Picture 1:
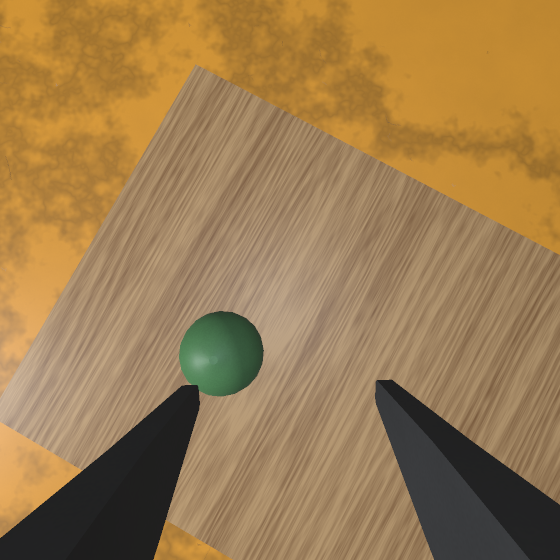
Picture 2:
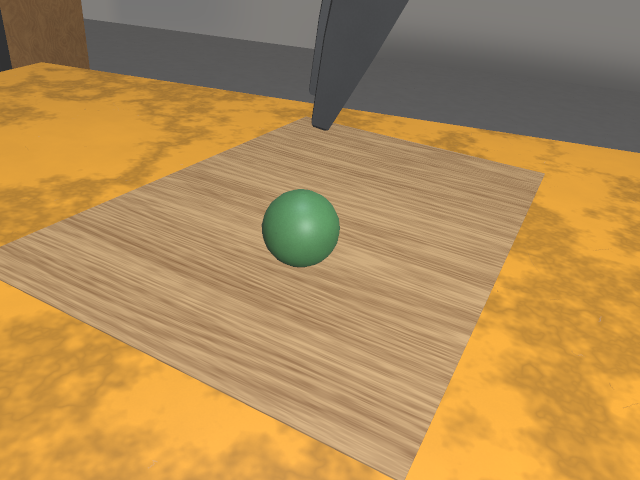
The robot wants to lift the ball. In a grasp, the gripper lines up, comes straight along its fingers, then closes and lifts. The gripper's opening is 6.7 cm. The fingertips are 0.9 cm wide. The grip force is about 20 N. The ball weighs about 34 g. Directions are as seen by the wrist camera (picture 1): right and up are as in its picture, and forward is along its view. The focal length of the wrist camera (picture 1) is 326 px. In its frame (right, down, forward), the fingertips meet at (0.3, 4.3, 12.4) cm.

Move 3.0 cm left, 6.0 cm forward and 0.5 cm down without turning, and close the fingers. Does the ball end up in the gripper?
Yes.
